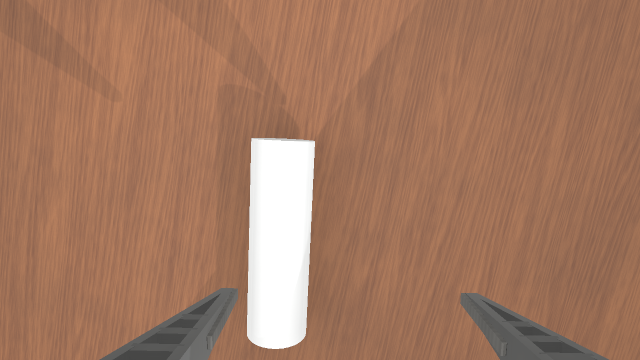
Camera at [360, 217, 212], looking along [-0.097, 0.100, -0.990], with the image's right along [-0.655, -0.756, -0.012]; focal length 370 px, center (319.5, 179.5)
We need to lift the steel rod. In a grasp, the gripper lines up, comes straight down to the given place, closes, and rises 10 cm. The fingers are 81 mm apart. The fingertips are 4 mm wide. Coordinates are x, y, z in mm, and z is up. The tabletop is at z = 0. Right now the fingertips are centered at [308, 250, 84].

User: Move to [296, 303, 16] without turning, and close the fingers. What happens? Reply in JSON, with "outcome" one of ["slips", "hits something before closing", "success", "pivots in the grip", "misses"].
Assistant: {"outcome": "pivots in the grip"}

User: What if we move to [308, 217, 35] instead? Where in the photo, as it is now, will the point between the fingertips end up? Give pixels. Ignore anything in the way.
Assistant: [393, 209]

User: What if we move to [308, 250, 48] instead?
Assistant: [343, 261]

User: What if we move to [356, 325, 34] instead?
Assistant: [168, 274]

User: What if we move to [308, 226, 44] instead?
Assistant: [382, 225]
